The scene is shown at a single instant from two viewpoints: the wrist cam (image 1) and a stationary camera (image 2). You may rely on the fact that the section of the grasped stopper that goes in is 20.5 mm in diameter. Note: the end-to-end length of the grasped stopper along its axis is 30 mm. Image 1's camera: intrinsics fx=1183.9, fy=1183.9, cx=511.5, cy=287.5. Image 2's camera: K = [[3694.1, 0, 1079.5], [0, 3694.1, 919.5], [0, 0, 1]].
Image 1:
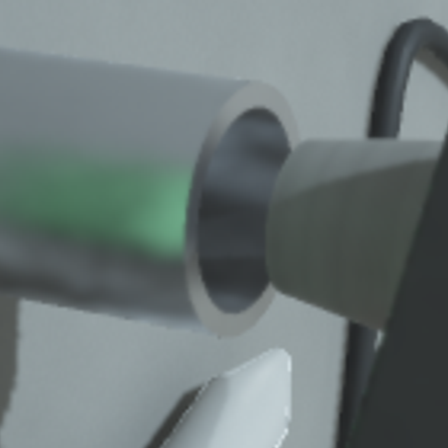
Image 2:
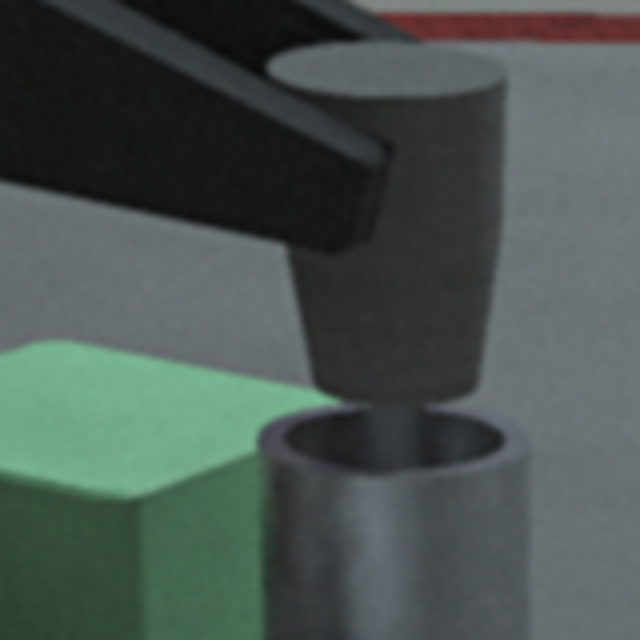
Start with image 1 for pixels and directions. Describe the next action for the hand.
It's lined up and straight, so slide it straight in.
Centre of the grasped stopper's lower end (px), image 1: (299, 217)
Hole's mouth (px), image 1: (249, 211)
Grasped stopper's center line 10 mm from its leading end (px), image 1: (393, 235)
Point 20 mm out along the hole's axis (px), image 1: (436, 242)
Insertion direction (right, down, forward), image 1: [-0.96, -0.17, 0.22]
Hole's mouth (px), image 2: (395, 438)
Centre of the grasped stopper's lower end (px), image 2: (396, 382)
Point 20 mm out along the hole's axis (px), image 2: (392, 232)
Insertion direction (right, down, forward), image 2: [-0.06, 0.91, 0.40]
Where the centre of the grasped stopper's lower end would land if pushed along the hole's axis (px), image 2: (397, 437)
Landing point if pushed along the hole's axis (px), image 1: (249, 208)
